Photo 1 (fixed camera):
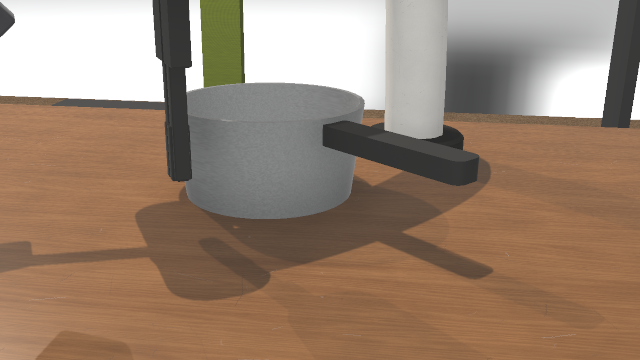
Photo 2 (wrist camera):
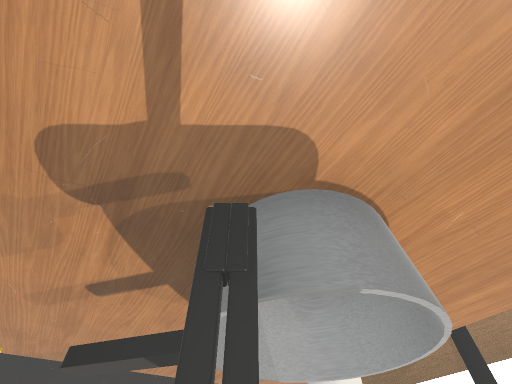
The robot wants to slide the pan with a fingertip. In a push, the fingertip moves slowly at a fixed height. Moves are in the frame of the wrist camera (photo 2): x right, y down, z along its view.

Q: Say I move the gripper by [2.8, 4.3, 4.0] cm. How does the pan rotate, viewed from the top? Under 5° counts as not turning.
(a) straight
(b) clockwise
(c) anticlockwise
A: a
